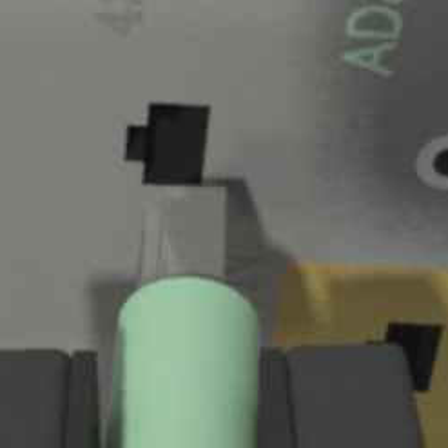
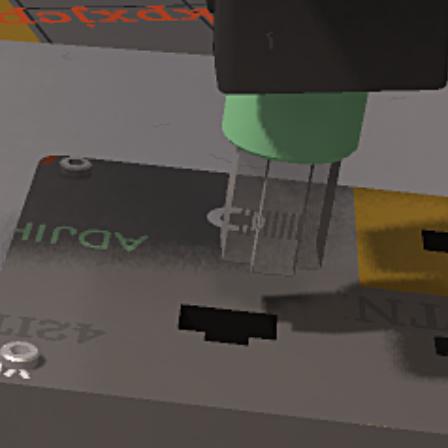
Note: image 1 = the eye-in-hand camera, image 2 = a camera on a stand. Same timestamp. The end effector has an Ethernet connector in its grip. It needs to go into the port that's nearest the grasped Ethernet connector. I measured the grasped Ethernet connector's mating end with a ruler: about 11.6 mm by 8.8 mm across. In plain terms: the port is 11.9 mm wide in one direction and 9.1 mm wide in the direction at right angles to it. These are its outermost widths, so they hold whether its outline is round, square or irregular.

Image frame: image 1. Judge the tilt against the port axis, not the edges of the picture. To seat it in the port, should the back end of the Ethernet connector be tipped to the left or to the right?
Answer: right
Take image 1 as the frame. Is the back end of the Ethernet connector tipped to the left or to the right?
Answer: left
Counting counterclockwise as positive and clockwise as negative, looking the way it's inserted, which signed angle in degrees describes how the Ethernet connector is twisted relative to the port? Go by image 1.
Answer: 5°
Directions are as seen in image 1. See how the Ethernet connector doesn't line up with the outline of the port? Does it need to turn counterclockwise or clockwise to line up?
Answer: clockwise
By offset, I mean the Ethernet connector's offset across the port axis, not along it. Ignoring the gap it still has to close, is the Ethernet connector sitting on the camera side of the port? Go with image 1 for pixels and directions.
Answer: No
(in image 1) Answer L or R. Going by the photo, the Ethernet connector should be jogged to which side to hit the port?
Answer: L
